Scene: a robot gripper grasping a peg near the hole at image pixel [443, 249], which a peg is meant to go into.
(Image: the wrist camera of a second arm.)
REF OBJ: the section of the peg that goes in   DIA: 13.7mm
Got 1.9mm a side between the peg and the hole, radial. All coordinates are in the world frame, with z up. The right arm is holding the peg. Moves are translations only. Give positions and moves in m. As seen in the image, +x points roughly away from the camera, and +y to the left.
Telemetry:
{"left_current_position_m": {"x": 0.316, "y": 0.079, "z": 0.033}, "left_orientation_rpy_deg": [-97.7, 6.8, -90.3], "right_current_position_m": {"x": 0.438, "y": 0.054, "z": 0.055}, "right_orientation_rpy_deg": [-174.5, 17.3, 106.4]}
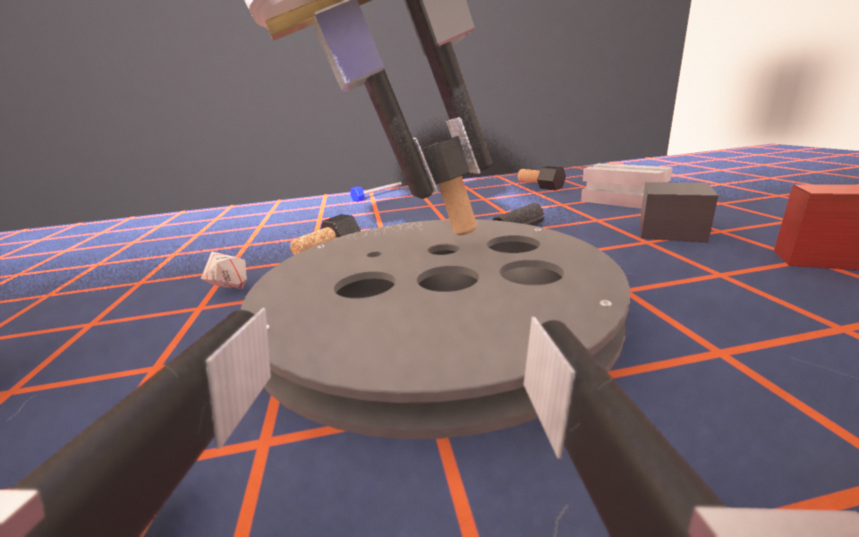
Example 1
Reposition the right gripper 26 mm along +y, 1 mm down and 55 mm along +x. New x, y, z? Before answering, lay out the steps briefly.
Now at {"x": 0.438, "y": 0.054, "z": 0.055}
Move by {"x": 0.055, "y": 0.026, "z": -0.001}
x: 0.438 + 0.055 = 0.493
y: 0.054 + 0.026 = 0.080
z: 0.055 - 0.001 = 0.054
Final answer: {"x": 0.493, "y": 0.080, "z": 0.054}
